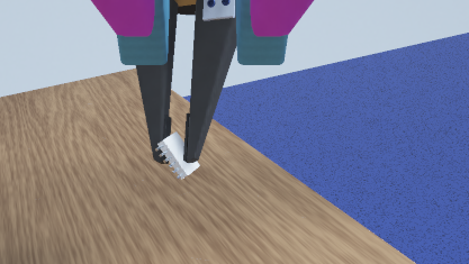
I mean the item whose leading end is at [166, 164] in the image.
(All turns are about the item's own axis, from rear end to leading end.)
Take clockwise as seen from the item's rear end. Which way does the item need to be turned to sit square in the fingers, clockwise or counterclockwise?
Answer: Counterclockwise

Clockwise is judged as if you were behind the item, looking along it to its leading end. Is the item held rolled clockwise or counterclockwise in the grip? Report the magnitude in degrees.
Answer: 29° clockwise
